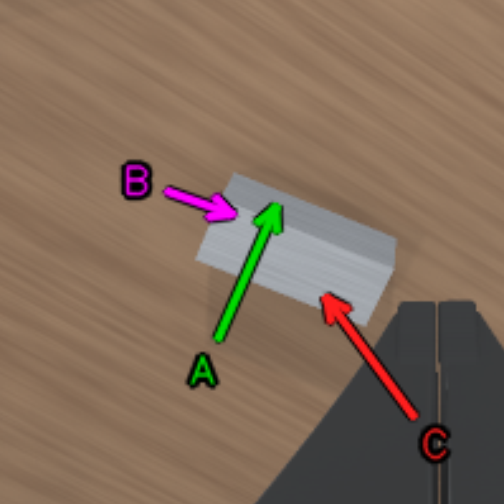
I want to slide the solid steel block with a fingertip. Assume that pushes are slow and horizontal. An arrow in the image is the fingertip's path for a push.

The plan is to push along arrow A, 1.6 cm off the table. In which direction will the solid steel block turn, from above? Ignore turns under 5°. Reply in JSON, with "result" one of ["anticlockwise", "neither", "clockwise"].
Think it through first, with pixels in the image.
The push goes from [218, 338] to [275, 207].
In the image, it goes mostly up.
The center of mass is at [299, 248]. Projected to the push's height, it's at [296, 257].
The push's line passes left of the center of mass.
Pushing up, left of the center of mass, turns it clockwise.
Answer: {"result": "clockwise"}
